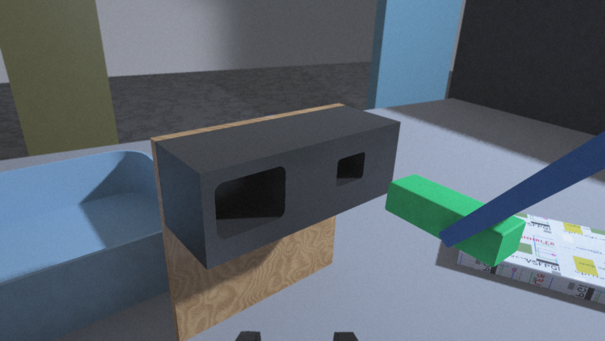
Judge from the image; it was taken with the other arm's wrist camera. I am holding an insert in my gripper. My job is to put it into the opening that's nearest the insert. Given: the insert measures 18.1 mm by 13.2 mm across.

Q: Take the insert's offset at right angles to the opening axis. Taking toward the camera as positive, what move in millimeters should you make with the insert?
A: -5.0 mm
